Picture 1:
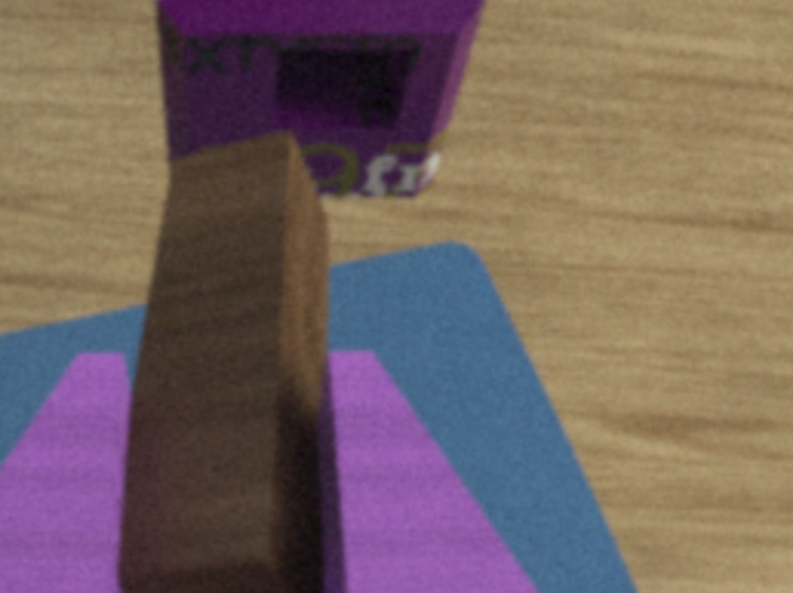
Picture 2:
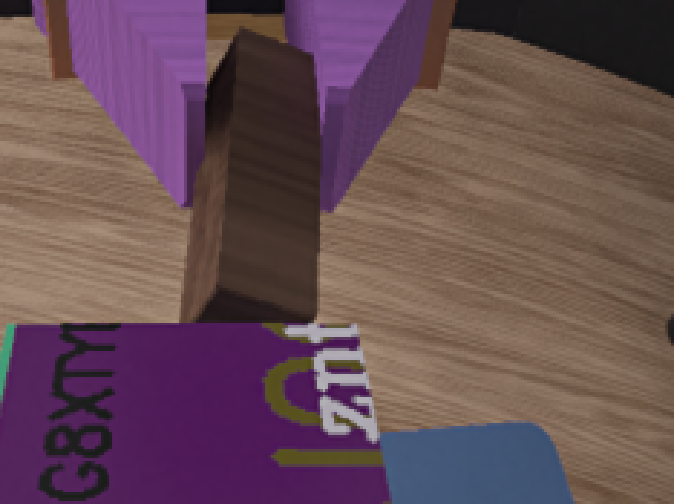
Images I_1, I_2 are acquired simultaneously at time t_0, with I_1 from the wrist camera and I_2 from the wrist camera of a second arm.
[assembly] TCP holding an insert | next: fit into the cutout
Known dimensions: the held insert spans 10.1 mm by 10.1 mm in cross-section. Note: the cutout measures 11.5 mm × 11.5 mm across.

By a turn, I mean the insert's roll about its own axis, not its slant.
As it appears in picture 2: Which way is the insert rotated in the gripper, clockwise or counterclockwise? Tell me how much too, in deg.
clockwise, 21 degrees
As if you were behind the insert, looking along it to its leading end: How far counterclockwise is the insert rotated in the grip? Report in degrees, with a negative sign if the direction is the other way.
21
